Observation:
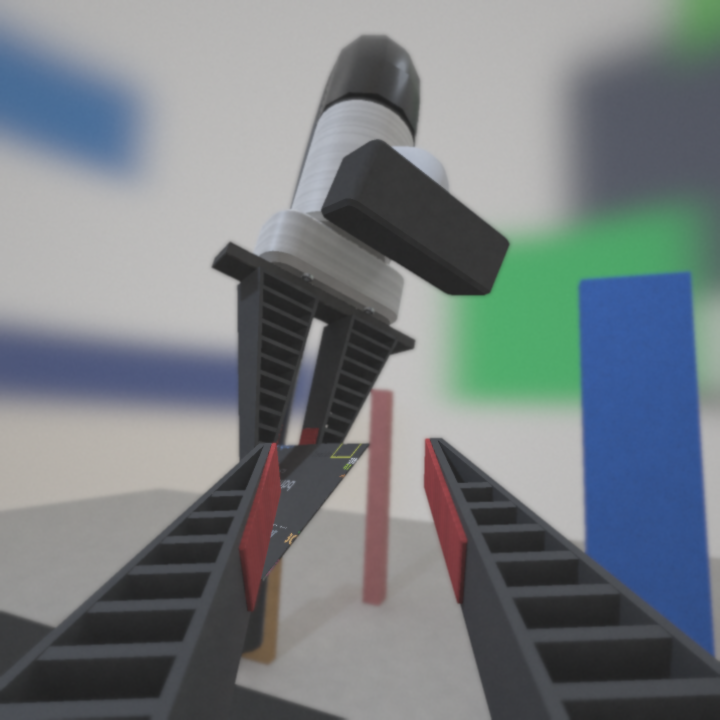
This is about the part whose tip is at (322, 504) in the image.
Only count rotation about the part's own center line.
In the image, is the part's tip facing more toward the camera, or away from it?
Toward
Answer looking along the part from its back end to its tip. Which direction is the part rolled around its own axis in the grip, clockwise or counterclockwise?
Counterclockwise
